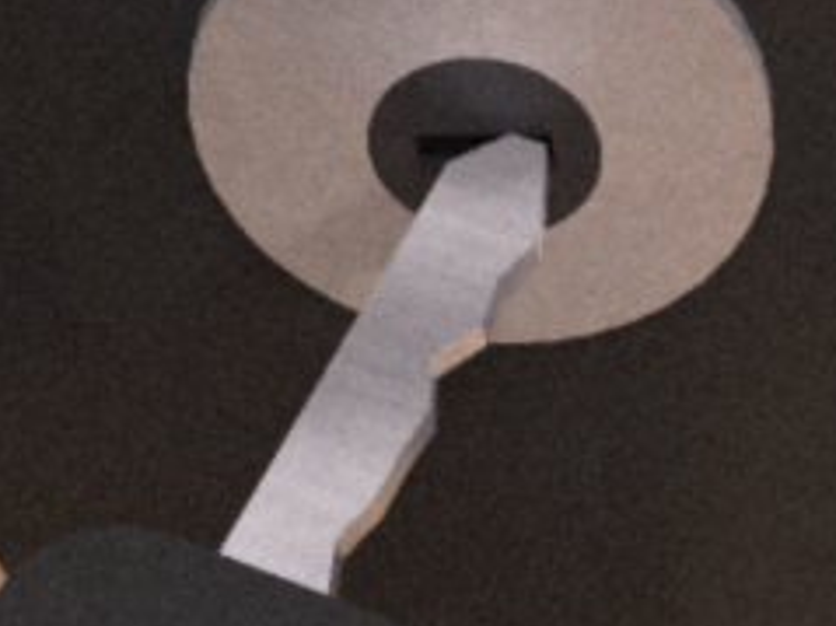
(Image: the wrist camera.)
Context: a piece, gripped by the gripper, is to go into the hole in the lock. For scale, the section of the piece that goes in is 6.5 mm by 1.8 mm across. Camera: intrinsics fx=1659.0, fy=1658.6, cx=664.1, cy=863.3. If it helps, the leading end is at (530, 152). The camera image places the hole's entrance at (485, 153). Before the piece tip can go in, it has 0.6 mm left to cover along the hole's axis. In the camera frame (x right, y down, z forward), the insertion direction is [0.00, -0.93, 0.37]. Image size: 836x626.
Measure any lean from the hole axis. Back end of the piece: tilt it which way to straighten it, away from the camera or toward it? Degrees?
Toward the camera, 5°
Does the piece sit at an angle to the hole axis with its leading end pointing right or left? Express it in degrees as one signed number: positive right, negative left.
23
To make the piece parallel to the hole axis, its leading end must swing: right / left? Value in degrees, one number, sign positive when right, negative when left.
-23
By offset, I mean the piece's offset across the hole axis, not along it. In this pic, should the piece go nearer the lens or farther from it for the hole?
Farther
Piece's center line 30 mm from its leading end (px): (266, 618)
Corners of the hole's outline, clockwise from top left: (413, 134), (552, 134), (555, 171), (420, 171)
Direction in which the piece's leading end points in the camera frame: [0.39, -0.87, 0.31]
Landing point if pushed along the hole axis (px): (530, 144)
